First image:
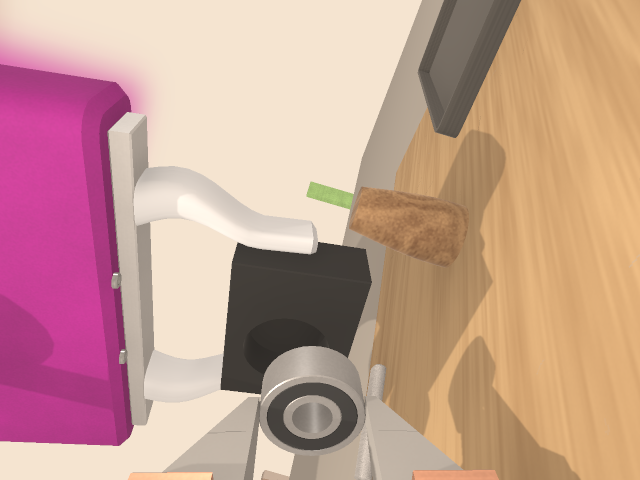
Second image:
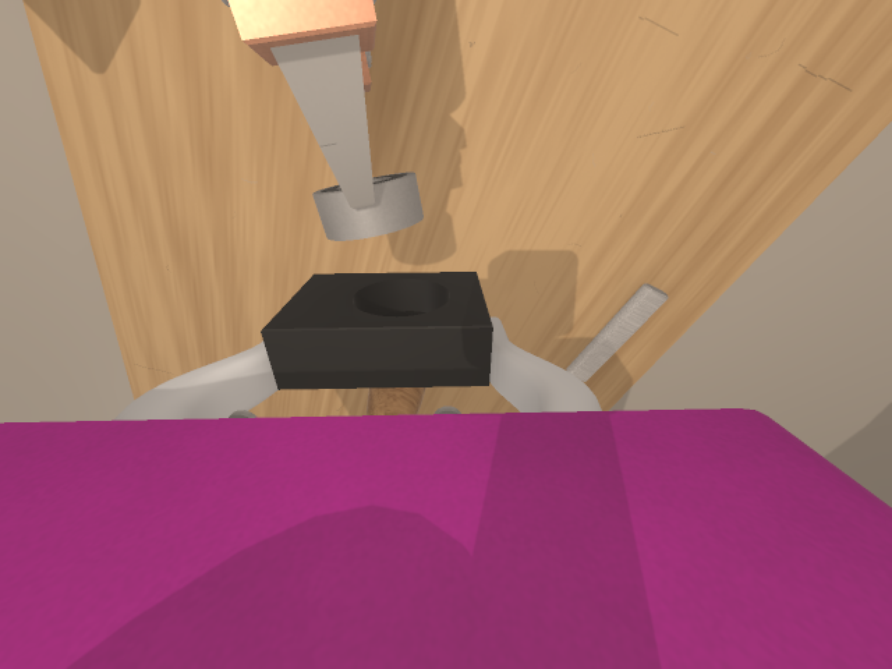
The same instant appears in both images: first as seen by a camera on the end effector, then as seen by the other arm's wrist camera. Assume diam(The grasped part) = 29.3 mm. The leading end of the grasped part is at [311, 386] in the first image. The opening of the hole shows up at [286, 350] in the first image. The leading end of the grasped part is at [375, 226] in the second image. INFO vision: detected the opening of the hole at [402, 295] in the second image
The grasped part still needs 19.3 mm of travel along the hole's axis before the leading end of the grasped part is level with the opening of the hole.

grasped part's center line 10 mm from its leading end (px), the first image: [312, 411]
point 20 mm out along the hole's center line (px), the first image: [282, 400]
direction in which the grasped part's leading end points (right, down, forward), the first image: [-0.01, -0.39, 0.92]
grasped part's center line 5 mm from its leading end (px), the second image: [371, 208]
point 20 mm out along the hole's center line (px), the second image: [397, 228]
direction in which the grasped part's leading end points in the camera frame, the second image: [0.16, 0.86, 0.49]
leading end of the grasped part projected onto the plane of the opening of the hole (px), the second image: [381, 286]
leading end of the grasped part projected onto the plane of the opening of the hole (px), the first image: [311, 338]

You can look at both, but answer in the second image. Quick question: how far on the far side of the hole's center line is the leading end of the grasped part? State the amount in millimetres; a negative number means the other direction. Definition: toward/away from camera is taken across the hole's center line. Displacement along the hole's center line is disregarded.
8.7

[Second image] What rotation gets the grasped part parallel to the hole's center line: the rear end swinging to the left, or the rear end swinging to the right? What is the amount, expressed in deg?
right, 9.1°

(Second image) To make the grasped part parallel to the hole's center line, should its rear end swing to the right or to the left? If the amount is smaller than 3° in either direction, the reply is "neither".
right
